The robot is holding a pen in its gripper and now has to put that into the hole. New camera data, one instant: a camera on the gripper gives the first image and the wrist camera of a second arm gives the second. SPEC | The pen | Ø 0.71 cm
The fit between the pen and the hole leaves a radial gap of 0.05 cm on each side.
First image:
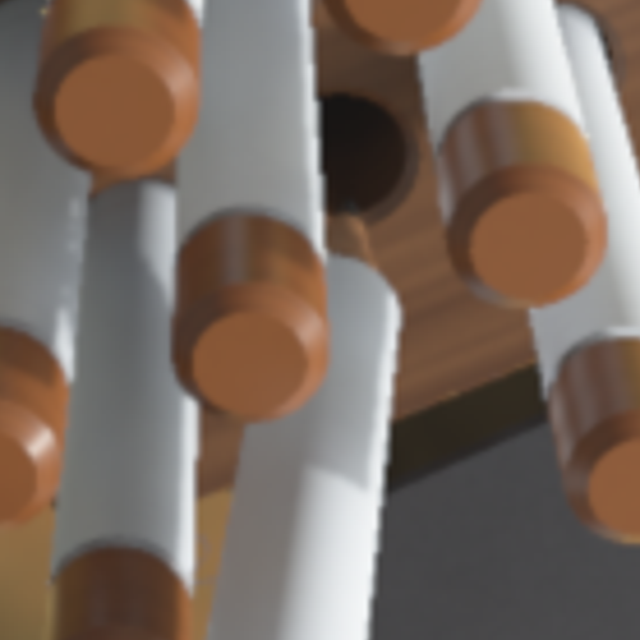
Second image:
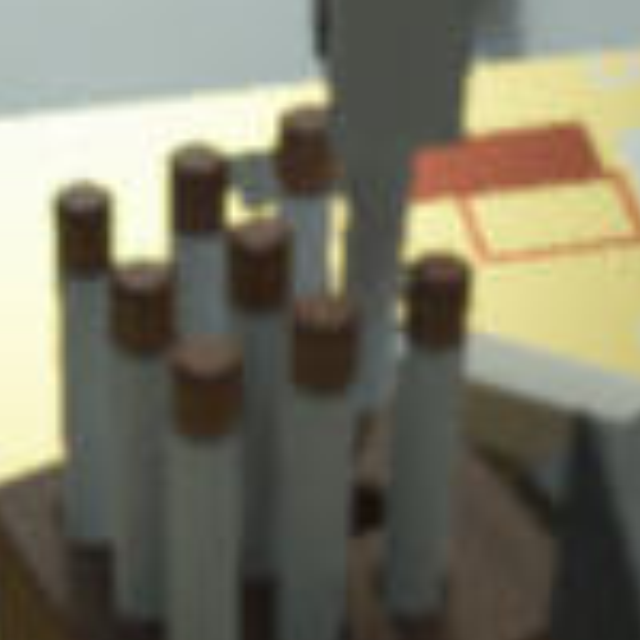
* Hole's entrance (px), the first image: [340, 160]
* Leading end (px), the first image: [348, 205]
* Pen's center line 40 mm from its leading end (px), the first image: [296, 568]
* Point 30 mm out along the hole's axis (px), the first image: [358, 397]
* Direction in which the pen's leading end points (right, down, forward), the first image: [0.09, -0.47, 0.88]
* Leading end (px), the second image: [352, 465]
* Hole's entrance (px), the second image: [351, 506]
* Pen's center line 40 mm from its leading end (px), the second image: [375, 229]
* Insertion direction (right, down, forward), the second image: [0.02, 0.77, 0.63]
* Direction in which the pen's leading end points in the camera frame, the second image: [0.02, 0.71, 0.70]
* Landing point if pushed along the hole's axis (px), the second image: [349, 505]
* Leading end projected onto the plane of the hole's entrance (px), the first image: [344, 157]
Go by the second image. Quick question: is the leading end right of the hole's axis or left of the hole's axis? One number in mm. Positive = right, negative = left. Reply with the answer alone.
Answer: -0.2
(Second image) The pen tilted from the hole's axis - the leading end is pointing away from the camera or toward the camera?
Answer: Away
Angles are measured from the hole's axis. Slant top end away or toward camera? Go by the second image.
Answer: away
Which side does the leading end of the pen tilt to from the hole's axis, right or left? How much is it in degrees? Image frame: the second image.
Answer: Left, 1°
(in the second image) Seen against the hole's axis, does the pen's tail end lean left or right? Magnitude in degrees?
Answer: Right, 1°
